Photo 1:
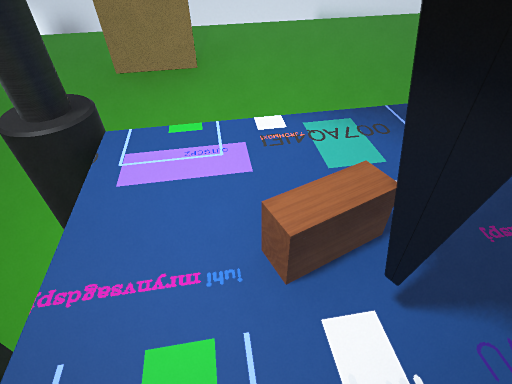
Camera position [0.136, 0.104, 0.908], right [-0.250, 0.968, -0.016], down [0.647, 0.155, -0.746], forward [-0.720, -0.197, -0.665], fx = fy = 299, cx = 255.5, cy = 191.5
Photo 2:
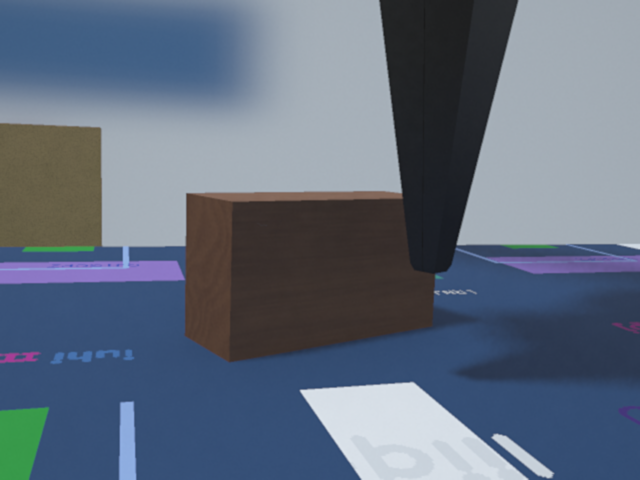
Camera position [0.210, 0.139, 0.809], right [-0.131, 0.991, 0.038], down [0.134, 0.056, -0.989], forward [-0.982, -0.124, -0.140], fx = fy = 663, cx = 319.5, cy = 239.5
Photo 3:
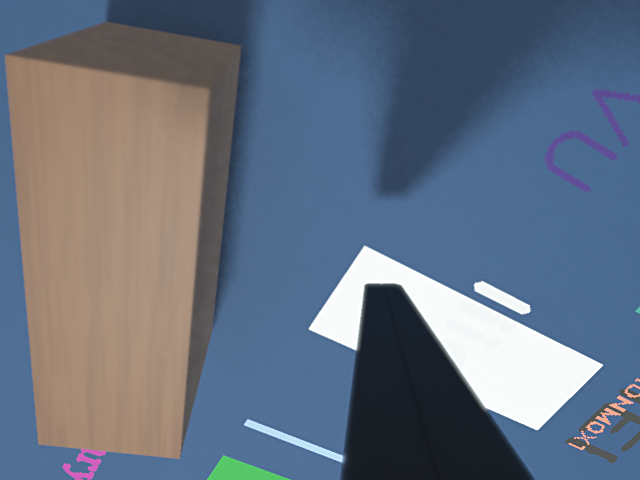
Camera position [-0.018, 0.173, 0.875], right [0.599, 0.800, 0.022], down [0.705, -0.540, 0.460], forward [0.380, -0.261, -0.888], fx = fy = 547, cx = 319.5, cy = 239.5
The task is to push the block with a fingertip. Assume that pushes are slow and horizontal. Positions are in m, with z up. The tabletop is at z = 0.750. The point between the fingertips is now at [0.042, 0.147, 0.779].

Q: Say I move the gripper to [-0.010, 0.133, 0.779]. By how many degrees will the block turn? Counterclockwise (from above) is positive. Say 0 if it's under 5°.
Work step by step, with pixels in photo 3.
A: The push goes from [380, 294] to [157, 140].
In photo 3, it goes mostly left.
The center of mass is at [142, 239]. Projected to the push's height, it's at [133, 254].
The push's line passes above the center of mass.
Pushing left, above the center of mass, turns it counterclockwise.
Answer: 22

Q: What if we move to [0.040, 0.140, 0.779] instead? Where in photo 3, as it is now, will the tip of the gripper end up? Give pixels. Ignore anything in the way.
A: [349, 307]

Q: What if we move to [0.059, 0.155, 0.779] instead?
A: [455, 329]

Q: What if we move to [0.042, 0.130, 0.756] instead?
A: [314, 280]
